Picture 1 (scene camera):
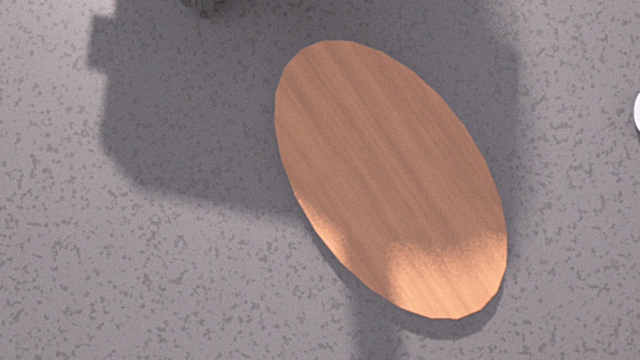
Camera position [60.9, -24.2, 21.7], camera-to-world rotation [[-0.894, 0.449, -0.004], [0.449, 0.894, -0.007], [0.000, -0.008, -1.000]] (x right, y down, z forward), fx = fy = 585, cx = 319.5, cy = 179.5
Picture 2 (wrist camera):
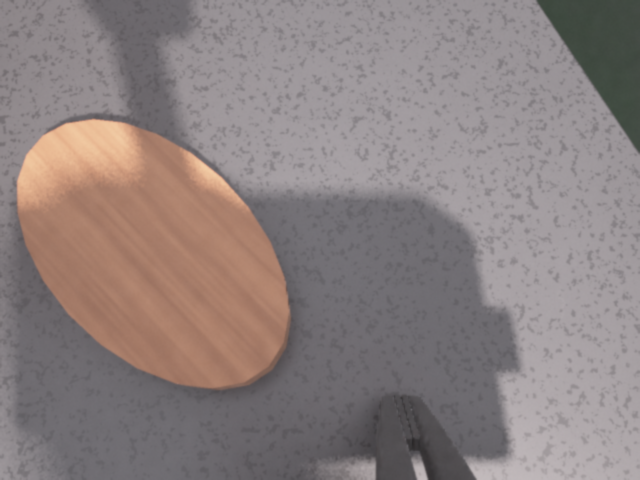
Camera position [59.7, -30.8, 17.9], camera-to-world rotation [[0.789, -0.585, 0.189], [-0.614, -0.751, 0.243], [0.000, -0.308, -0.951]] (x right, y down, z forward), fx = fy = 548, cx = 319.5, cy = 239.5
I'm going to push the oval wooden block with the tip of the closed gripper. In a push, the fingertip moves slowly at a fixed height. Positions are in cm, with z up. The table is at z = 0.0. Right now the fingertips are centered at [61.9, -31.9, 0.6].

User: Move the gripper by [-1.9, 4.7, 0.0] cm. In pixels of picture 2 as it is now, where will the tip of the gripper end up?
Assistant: [256, 317]

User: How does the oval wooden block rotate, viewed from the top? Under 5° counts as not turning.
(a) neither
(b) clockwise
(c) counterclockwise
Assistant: a
